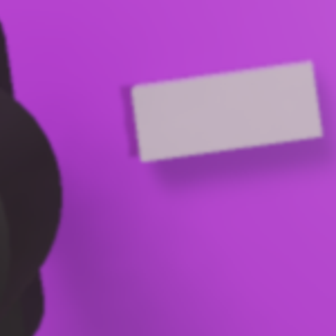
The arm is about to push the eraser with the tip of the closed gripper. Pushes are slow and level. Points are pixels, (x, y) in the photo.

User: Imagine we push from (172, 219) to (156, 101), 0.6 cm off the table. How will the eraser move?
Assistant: It slides, and turns clockwise by about 35° (seen from above).
